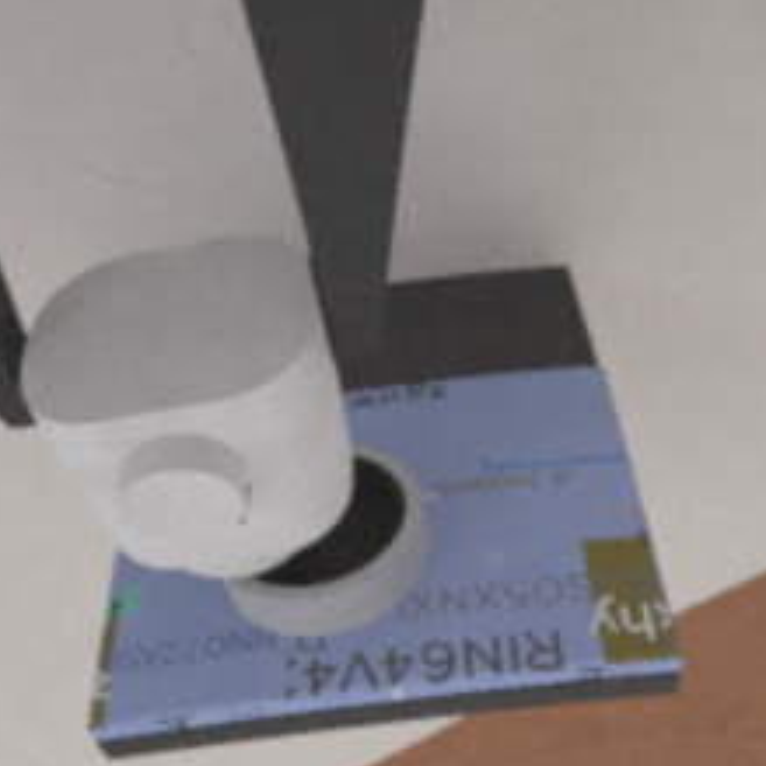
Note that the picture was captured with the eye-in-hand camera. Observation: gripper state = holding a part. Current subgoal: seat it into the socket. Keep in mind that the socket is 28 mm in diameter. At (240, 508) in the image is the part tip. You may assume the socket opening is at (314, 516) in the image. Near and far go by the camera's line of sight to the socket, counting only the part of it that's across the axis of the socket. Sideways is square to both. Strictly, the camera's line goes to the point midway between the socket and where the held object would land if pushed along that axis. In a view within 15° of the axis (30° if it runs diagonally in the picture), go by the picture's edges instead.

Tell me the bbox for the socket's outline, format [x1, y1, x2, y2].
[227, 456, 402, 584]
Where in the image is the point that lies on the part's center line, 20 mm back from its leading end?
(209, 431)
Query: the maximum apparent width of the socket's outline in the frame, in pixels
179
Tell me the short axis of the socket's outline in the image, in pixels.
122
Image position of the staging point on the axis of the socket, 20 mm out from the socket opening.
(285, 420)
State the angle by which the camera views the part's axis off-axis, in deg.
36
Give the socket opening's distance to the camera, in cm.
15.1 cm
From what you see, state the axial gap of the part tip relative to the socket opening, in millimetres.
3.7
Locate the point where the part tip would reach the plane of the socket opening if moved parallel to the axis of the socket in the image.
(246, 524)
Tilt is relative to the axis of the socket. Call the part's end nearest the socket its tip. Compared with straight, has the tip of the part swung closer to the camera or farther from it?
farther
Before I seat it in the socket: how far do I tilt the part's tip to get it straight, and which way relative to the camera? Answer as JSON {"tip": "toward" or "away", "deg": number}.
{"tip": "toward", "deg": 12}
